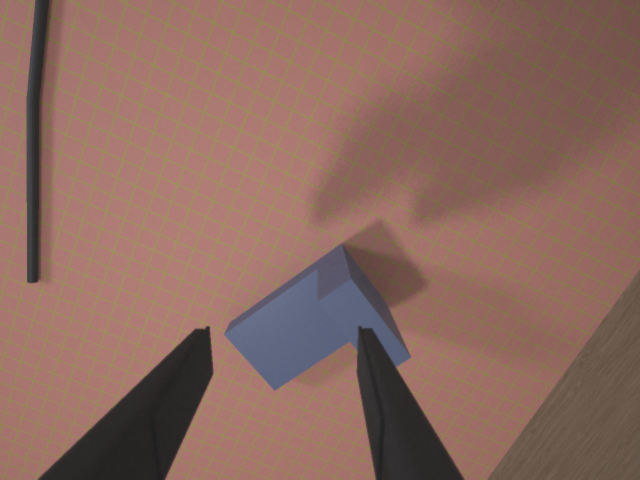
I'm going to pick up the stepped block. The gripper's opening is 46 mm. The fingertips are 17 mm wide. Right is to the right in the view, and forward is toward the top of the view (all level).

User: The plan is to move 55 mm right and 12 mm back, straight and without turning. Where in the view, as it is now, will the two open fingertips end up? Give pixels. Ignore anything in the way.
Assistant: (383, 380) and (523, 380)

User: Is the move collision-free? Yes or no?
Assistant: Yes
